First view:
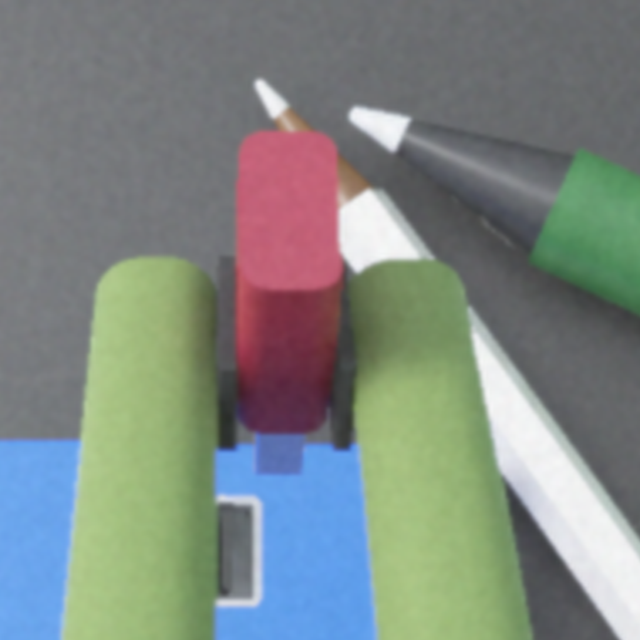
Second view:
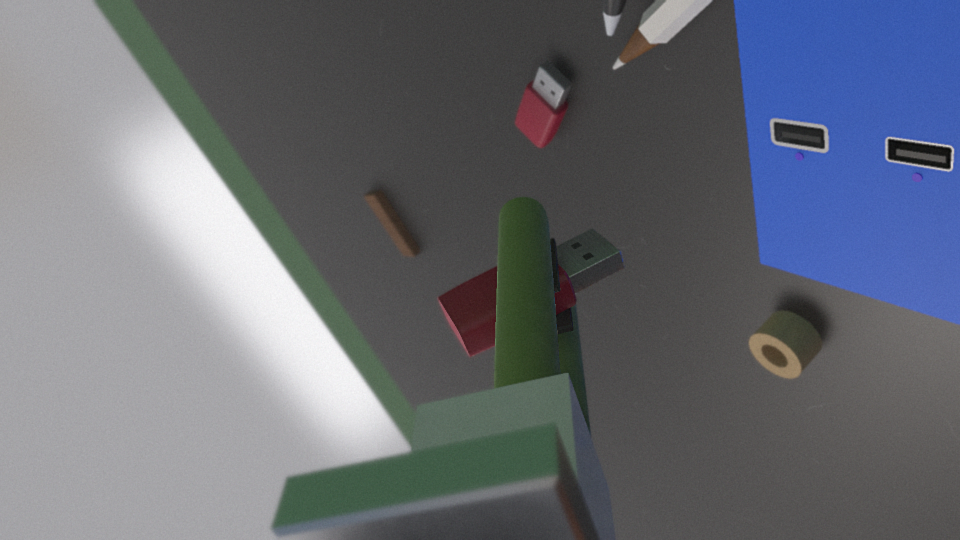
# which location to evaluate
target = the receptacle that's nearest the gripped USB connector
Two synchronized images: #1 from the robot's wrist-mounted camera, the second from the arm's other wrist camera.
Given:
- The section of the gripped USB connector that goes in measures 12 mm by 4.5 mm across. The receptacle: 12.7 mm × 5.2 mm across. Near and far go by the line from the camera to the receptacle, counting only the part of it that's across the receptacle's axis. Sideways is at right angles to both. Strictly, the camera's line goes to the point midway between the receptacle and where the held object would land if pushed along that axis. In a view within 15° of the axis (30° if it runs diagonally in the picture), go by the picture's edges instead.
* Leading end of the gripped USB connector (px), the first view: (277, 421)
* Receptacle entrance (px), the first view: (234, 551)
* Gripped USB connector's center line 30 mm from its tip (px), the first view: (287, 248)
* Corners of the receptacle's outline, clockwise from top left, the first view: (215, 502), (255, 502), (254, 600), (214, 599)
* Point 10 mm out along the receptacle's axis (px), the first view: (239, 542)
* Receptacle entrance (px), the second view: (798, 135)
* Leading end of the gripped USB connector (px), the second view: (608, 247)
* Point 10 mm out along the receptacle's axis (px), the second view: (772, 154)
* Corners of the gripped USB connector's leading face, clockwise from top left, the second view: (592, 227), (620, 250), (625, 268), (597, 244)
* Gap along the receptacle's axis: 56 mm
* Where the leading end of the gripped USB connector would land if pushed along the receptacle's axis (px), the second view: (771, 127)
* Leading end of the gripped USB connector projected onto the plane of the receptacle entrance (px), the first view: (242, 498)
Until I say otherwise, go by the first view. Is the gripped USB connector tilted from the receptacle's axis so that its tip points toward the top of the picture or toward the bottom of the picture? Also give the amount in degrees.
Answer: Down, 18°
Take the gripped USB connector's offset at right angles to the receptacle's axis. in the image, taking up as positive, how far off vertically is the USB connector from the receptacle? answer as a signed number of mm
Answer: +7 mm
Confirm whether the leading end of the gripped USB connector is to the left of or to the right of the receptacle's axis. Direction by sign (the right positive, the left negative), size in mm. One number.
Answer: 1
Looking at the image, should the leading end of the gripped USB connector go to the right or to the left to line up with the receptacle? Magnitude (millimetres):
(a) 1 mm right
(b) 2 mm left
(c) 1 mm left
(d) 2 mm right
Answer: c
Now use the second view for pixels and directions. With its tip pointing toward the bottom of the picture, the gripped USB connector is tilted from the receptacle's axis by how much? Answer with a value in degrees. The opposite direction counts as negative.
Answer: 9
